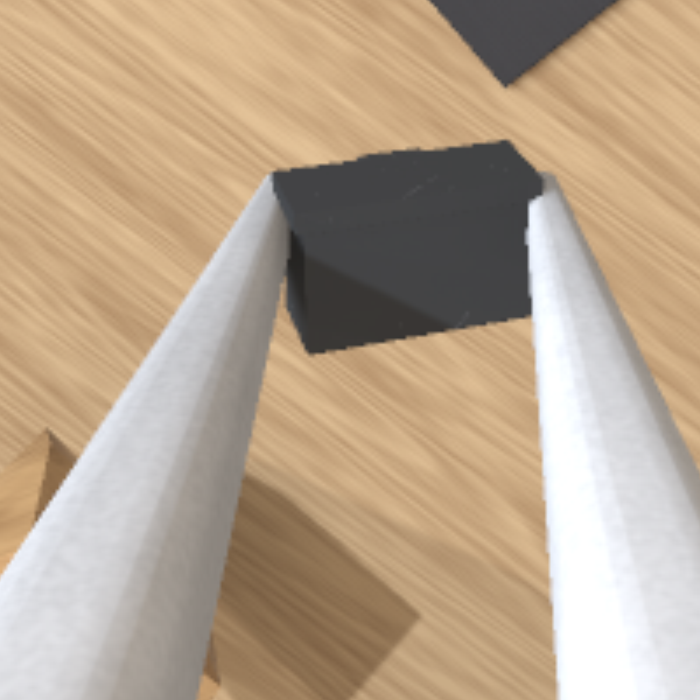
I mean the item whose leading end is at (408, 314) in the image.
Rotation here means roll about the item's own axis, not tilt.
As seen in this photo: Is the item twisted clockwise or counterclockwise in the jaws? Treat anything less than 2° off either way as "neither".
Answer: Counterclockwise

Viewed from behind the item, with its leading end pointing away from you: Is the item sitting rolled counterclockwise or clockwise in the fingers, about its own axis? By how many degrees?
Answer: 19° counterclockwise
